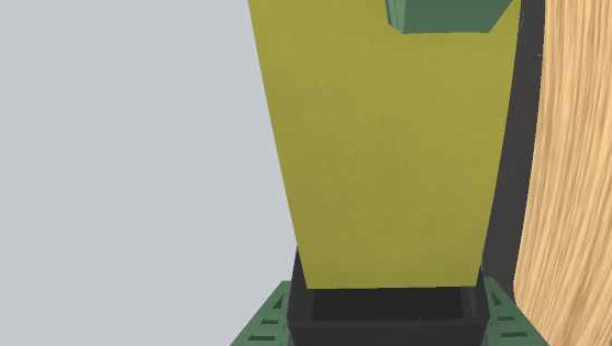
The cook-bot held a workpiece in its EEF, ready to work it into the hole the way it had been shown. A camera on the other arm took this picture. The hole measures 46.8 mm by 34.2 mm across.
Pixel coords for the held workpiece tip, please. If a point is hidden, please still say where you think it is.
(390, 246)
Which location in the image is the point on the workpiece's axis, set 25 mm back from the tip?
(389, 168)
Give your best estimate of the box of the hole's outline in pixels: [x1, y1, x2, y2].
[290, 219, 485, 320]
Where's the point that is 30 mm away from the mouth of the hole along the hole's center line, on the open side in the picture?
(384, 173)
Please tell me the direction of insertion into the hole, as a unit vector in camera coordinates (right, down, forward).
[0.07, 0.67, 0.74]
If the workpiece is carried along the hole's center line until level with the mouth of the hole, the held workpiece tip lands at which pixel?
(390, 257)
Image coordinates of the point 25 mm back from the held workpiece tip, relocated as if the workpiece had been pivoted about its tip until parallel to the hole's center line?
(389, 168)
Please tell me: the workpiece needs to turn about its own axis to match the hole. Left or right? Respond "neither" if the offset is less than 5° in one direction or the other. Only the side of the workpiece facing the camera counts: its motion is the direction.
neither
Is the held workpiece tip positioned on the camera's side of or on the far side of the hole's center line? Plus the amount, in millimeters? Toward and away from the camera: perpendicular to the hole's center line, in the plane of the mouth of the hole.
3 mm to the far side
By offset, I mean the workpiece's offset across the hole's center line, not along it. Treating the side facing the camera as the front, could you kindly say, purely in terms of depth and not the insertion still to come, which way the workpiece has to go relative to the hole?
Toward the front
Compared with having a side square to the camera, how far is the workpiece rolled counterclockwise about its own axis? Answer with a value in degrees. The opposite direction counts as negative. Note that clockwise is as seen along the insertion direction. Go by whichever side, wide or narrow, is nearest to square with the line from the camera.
1
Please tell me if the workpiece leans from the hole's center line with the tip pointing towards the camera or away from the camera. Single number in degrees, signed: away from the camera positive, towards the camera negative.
0
